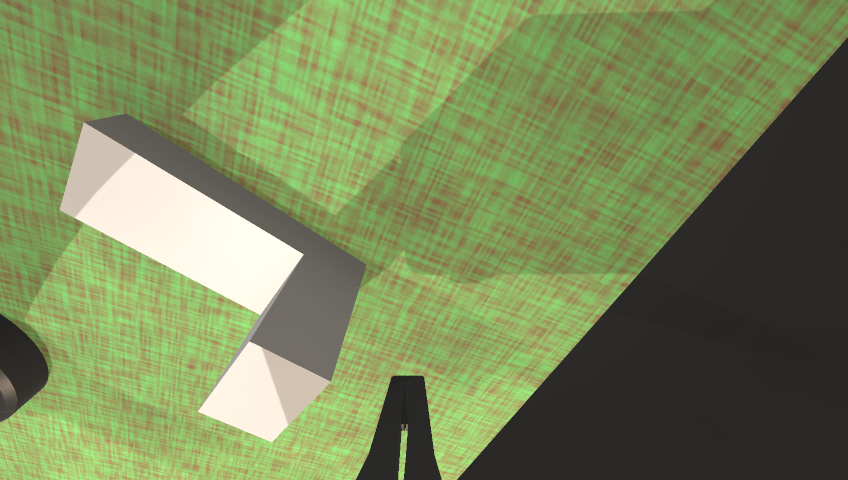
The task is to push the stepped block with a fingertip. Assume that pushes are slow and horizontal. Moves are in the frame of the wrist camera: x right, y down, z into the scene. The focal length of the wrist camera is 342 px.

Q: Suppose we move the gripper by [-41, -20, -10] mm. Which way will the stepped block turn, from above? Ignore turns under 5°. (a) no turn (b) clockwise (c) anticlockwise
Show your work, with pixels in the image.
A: The push goes from [408, 378] to [292, 334].
In the image, it goes mostly left.
The center of mass is at [250, 276]. Projected to the push's height, it's at [224, 309].
The push's line passes through the center of mass.
Pushing left, through the center of mass, slides it with almost no turn.
Answer: a

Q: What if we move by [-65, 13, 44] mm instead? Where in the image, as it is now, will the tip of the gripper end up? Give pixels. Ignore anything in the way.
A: [286, 369]

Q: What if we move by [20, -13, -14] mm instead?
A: [463, 356]

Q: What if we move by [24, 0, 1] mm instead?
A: [469, 377]

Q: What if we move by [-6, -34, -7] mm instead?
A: [390, 293]

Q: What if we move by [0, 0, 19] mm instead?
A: [410, 361]

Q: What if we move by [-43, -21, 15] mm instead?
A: [310, 317]
